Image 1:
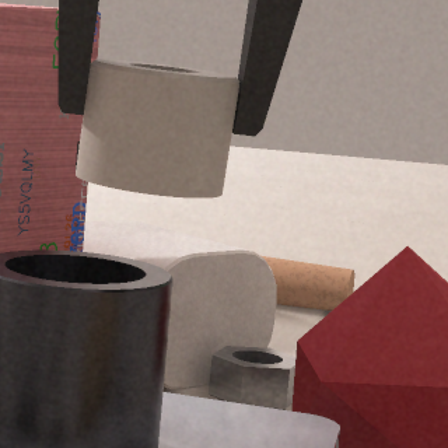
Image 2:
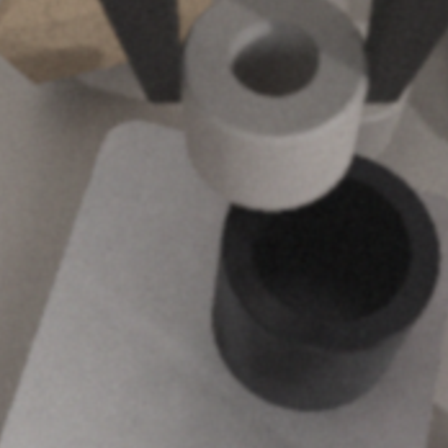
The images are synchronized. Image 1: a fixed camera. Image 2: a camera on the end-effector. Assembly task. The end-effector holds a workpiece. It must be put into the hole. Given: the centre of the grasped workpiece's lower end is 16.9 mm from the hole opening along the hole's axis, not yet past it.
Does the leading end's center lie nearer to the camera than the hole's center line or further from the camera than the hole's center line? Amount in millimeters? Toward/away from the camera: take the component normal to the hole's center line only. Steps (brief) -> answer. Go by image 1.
Image 1: leading end at [148, 183], hole at [75, 268]
Image 2: leading end at [269, 133], hole at [331, 245]
Let g be the gap along the axis, d the offset away from image 1's camera, and s the offset to the right in image 1
s ≈ 11.1 mm
In image 1 it looks 14.7 mm out along the axis: 0.98 g + 0.19 d = 14.7
In image 2 it looks 12.0 mm out along the axis: 0.43 g - 0.86 d - 0.29 s = 12.0
Solving: g = 16.8 mm, d = -9.3 mm
Final answer: Nearer, 9.3 mm

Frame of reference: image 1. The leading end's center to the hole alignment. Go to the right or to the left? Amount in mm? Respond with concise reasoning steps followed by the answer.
Leading end at [148, 183], hole at [75, 268]
Gap along the axis ≈ 16.9 mm
Pushed straight in, it lands at [139, 284]
Its miss has a component of 65.8 px to the right
Scale that way ≈ 5.95 px/mm
Offset = 65.8 / 5.95 = 11.1 mm
Final answer: Left, 11.1 mm

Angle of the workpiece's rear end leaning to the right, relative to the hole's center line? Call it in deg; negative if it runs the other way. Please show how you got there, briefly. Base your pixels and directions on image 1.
Leading end at [148, 183]
10 mm back along its center line: [157, 123]
If it were straight, that would be at [153, 122]
The difference has a component of 3.7 px to the right
At about 6.24 px/mm, that's 3.7 / 6.24 = 0.6 mm
Its rear end leans asin(0.6 / 10) = 3° that way, so its leading end points to the left
Final answer: 3
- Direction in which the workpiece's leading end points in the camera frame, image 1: [-0.11, 0.97, 0.20]
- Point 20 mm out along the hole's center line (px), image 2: [352, 186]
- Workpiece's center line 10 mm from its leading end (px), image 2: [272, 95]
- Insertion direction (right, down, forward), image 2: [-0.06, 0.44, 0.89]
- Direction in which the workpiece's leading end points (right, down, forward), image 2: [0.00, 0.45, 0.89]
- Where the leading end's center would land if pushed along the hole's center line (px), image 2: [259, 186]
